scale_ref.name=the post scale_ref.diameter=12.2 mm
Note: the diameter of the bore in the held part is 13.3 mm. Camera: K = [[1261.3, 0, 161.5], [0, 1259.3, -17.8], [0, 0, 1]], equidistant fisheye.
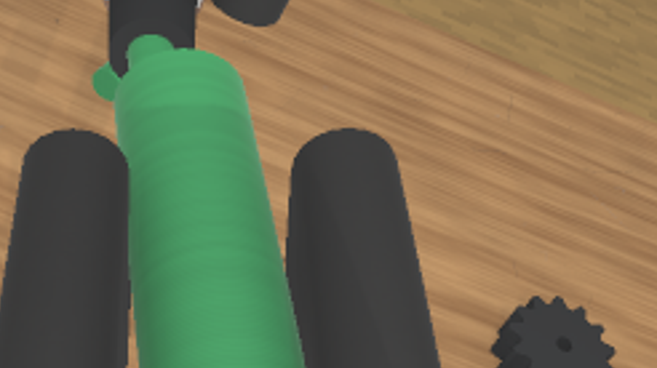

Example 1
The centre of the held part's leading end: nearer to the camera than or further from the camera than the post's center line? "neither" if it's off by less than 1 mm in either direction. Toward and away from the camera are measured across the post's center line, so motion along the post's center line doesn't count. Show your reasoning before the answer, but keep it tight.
Leading end at (179, 99), post at (149, 101)
Gap along the axis ≈ 4.6 mm
Pushed straight on, it lands at (179, 77)
Its miss has a component of 25.5 px nearer to the camera
Scale that way ≈ 6.83 px/mm
Offset = 25.5 / 6.83 = 3.7 mm
Answer: Nearer

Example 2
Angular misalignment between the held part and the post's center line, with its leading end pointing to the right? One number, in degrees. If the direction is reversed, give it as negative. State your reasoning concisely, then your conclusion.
Leading end at (179, 99)
30 mm back along its center line: (209, 292)
If it were straight, that would be at (178, 277)
The difference has a component of 32.2 px to the right
At about 10.27 px/mm, that's 32.2 / 10.27 = 3.1 mm
Its back end leans asin(3.1 / 30) = 6° that way, so its leading end points to the left
Answer: -6

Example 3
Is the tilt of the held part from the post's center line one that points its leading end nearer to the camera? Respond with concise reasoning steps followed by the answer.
If it were straight, the held part would be seen about 35° from end-on
It's seen about 40° from end-on
Its back end leans 40 - 35 = 5° further from the camera, so its leading end points nearer to the camera
Answer: Yes

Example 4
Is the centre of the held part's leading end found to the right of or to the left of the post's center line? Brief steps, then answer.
Leading end at (179, 99), post at (149, 101)
Gap along the axis ≈ 4.6 mm
Pushed straight on, it lands at (179, 77)
Its miss has a component of 29.9 px to the right
Scale that way ≈ 8.36 px/mm
Offset = 29.9 / 8.36 = 3.6 mm
Answer: Right
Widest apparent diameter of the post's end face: 30 px
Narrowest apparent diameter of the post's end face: 24 px
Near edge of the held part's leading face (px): (181, 47)
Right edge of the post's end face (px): (164, 102)
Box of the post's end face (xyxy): [133, 89, 164, 114]
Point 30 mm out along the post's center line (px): (142, 272)
